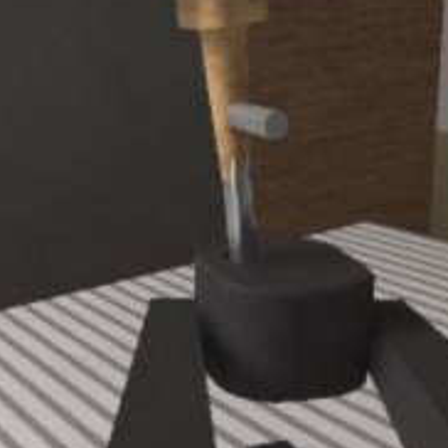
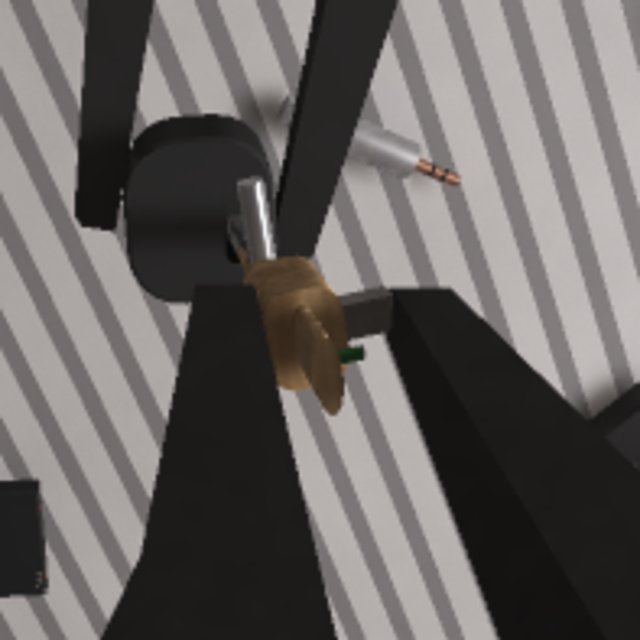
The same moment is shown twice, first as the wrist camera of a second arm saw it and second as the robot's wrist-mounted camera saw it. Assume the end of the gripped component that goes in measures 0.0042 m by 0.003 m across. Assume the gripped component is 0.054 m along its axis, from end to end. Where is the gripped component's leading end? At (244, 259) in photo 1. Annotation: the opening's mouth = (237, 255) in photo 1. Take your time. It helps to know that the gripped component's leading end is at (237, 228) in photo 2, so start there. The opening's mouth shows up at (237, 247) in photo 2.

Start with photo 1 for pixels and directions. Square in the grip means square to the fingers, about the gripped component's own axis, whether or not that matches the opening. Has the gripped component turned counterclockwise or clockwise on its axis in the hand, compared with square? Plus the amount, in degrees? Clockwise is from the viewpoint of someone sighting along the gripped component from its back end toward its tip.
Hard to tell from this view: probably between 2° counterclockwise and 30° counterclockwise. A closer look or another angle would help.
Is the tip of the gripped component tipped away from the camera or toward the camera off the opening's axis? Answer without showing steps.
Away
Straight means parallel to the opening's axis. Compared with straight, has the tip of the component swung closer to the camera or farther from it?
farther
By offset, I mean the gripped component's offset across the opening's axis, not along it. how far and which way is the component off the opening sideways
1 mm right
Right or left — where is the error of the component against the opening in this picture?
Right
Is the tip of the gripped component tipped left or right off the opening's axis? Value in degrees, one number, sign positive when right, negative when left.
6
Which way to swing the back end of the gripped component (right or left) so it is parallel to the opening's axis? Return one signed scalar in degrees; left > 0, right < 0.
-6
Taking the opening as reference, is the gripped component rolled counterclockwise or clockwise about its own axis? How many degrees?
Can't tell exactly from this view: somewhere between 9° clockwise and 19° counterclockwise. A closer look or another angle would help.
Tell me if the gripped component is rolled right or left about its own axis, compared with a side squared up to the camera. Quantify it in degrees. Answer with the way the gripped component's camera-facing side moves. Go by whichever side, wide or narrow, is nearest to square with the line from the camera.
Unclear from this view: probably between 9° right and 48° right. I'd look again from closer, or from another side.
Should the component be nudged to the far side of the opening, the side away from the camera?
Yes
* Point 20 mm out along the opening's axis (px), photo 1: (240, 118)
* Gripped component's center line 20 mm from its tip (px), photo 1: (231, 120)
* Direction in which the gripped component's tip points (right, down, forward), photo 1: [0.13, 0.92, 0.37]
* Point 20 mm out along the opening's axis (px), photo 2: (245, 295)
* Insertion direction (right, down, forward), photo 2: [0.02, -0.34, 0.94]
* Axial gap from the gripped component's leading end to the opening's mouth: 0 mm
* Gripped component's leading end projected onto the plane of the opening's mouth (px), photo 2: (237, 227)
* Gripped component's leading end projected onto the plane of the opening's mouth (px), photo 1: (243, 261)
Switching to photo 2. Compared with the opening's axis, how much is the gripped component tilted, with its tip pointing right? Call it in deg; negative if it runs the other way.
-7
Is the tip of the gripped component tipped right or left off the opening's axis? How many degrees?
Left, 7°
